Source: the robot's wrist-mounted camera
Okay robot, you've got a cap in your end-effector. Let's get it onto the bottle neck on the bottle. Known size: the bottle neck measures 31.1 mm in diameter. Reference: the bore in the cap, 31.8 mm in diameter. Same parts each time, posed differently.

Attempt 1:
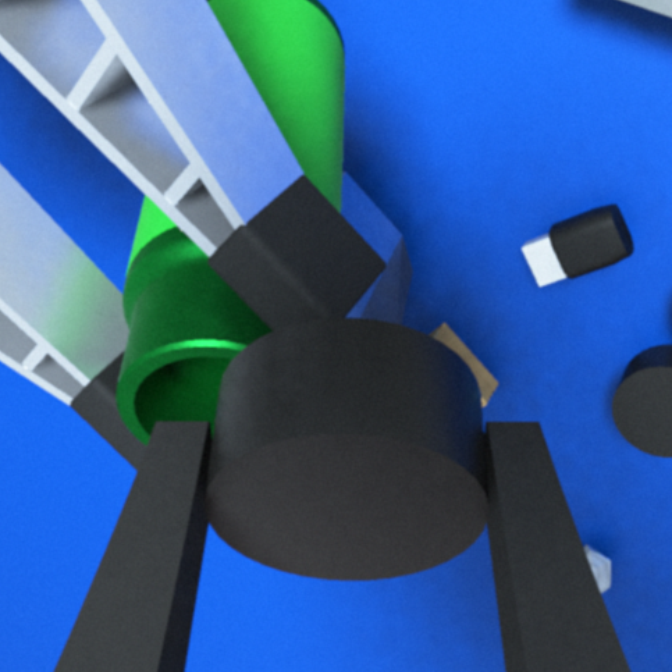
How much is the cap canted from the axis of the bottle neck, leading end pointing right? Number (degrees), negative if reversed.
0
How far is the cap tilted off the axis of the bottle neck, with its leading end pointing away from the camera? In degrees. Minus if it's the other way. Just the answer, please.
-3
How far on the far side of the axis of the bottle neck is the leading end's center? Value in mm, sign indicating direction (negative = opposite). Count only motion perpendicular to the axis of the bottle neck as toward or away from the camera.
-18.9
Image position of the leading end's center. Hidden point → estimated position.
(350, 403)
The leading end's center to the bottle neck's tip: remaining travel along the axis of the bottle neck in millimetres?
12.2 mm

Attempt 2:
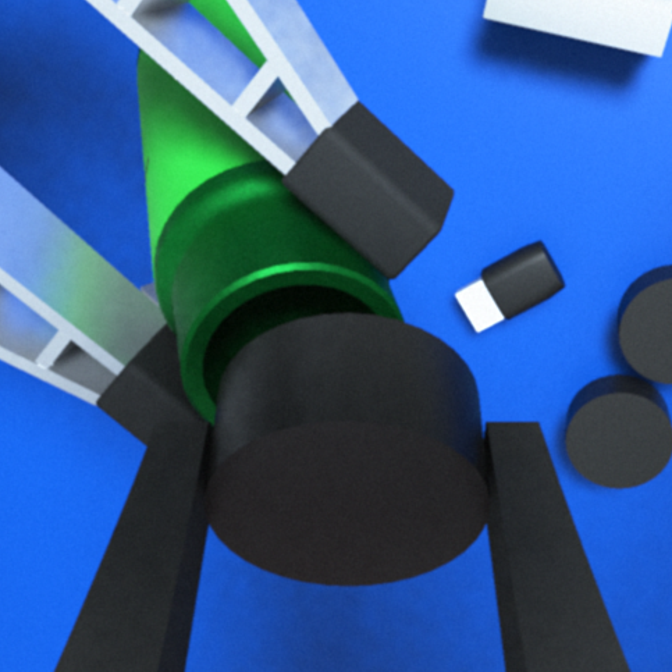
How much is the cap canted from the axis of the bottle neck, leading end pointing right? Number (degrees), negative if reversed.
13
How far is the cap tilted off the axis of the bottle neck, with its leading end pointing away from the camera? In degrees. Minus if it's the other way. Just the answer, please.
-6
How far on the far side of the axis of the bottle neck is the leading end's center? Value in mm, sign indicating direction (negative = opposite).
4.3
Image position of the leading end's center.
(348, 406)
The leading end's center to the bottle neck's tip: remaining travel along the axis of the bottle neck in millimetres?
6.1 mm

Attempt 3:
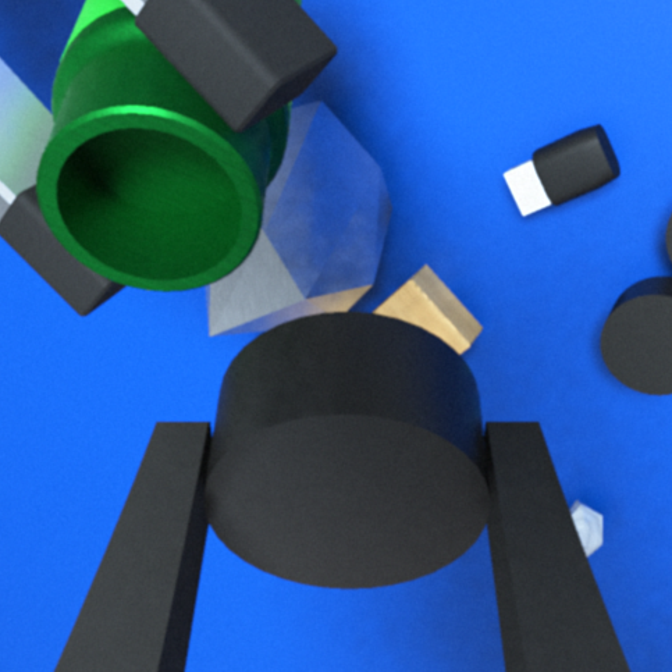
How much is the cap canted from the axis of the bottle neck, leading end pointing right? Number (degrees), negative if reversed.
1
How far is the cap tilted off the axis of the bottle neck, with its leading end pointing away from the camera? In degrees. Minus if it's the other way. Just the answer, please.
0
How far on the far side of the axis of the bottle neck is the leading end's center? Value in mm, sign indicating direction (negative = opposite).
9.8
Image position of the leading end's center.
(349, 407)
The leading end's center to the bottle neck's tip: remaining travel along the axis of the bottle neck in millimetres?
23.7 mm

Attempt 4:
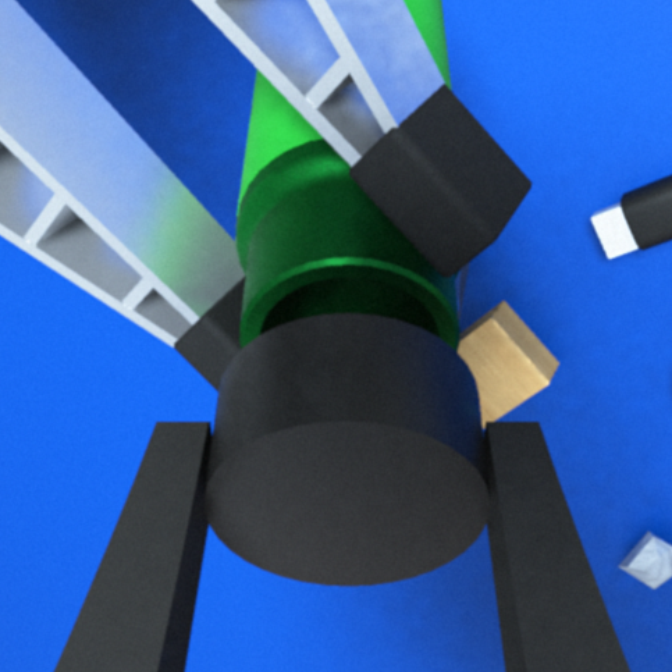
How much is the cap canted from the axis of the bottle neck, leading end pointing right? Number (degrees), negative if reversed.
0
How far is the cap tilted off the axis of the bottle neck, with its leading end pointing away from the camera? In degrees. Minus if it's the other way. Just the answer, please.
0
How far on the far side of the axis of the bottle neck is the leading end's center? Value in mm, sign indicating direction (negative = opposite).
0.0
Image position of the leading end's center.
(348, 406)
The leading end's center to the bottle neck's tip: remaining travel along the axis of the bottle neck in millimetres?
11.4 mm

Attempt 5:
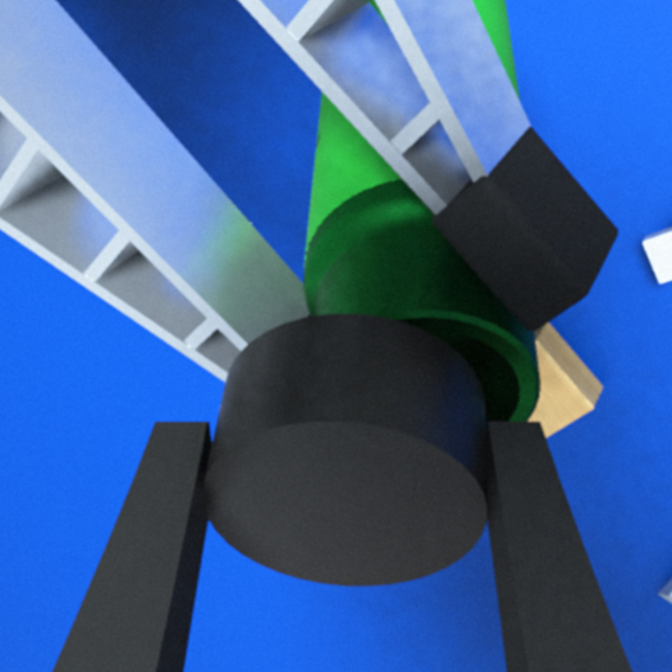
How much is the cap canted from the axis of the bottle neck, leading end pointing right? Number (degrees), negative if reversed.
2
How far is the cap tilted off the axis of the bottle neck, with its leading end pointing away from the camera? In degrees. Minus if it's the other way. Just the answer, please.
0
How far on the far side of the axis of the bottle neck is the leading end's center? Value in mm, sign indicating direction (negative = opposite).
-0.7
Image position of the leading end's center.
(354, 406)
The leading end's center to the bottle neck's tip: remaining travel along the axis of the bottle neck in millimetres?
2.4 mm

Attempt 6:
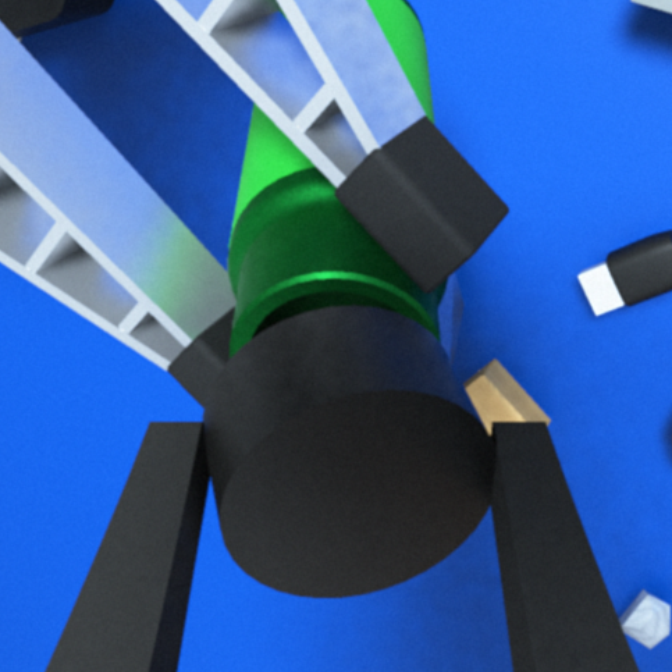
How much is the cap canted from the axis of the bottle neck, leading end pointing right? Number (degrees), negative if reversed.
-14
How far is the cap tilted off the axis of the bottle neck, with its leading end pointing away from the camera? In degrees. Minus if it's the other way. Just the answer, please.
4
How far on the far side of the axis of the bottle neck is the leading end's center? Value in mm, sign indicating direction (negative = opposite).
-3.0
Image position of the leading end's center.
(331, 413)
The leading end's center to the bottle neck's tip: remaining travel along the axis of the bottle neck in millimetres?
14.1 mm
